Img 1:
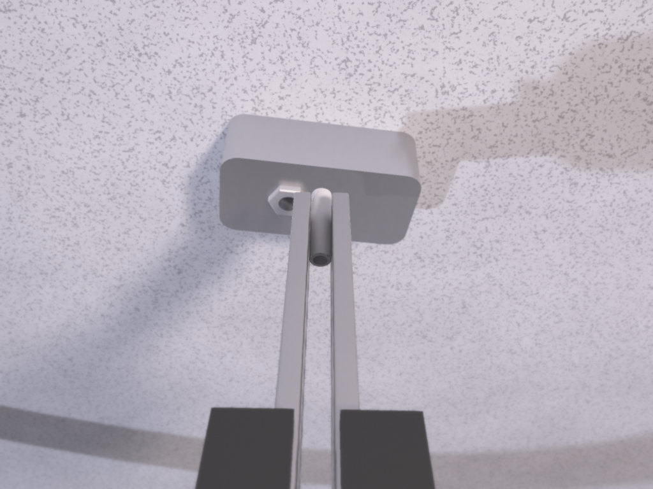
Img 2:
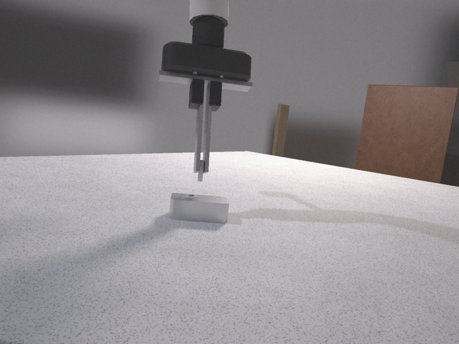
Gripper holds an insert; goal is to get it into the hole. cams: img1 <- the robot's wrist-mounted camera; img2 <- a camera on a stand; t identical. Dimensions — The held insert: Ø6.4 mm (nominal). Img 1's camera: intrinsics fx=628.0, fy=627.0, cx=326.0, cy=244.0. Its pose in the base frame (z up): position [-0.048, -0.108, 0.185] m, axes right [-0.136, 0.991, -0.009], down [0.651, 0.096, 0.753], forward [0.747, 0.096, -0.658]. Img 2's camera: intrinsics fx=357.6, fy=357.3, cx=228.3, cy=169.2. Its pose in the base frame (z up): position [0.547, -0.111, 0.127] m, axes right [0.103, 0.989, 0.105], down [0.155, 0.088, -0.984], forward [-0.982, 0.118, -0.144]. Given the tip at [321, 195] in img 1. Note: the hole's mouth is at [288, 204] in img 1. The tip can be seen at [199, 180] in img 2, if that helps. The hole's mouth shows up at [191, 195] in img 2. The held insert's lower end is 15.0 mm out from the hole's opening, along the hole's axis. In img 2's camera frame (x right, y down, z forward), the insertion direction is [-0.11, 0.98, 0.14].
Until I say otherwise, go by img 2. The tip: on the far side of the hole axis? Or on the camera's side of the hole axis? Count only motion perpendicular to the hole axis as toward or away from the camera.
far side
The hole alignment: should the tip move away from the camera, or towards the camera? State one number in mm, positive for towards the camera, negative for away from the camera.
20.9
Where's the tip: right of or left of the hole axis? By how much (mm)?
right, 8.8 mm
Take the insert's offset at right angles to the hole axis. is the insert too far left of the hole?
no
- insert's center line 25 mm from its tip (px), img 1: [320, 255]
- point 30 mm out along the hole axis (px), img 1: [283, 269]
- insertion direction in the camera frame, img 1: [0.01, -0.75, 0.66]
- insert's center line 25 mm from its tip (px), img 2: [201, 161]
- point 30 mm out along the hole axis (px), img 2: [193, 171]
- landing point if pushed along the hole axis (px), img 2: [198, 192]
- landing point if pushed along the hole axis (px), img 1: [322, 163]
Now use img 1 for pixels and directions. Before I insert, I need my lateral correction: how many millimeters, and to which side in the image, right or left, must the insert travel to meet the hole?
11.0 mm, left
